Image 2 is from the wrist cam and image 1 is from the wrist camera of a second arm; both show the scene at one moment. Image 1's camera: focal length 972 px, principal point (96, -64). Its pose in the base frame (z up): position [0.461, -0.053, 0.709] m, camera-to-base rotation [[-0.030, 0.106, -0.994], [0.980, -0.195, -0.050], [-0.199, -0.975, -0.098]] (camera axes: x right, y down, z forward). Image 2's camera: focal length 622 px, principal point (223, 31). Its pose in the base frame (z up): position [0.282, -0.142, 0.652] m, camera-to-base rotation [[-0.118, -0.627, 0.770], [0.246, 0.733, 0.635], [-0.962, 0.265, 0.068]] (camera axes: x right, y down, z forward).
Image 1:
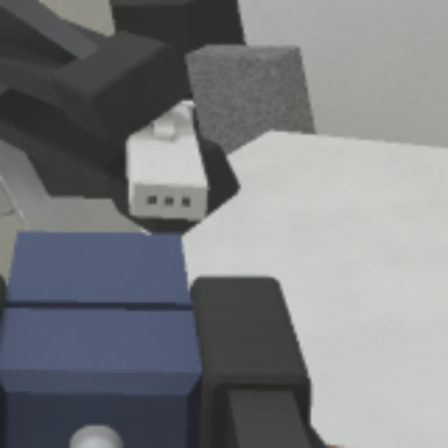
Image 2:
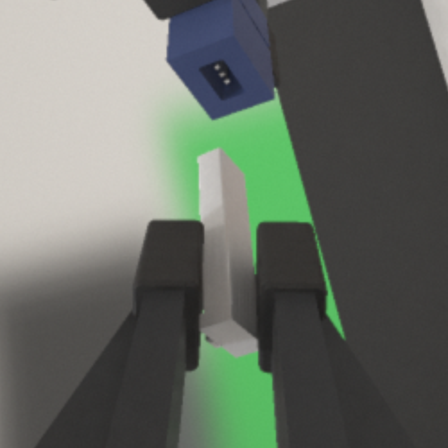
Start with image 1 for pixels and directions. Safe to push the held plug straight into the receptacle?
Not yet. Swing the held plug's rear end 3° to the near side, pivoting on its tip. Turn it 2° clockwise, as seen from its rear end. Shift the held plug 0.8 cm left and 0.4 cm to the far side. Then guide it straight in.

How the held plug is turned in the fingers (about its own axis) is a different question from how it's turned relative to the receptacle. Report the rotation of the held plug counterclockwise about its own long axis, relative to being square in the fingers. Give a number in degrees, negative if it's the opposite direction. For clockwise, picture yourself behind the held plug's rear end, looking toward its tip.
29
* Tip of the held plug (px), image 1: (169, 201)
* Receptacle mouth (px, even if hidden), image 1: (98, 287)
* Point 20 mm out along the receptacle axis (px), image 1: (99, 199)
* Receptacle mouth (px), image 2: (222, 80)
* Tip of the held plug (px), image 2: (221, 164)
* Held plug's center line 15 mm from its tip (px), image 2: (227, 243)
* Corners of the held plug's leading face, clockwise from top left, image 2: (197, 155), (220, 145), (245, 174), (222, 182)
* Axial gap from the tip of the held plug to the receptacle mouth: 1.1 cm
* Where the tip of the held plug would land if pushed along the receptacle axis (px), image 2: (220, 115)
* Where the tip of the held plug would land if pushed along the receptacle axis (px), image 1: (175, 251)

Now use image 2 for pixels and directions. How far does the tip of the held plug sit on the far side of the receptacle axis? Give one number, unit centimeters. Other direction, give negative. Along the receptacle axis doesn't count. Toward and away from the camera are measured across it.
0.9

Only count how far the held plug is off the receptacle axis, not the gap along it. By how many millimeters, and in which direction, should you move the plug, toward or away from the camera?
9 mm toward the camera
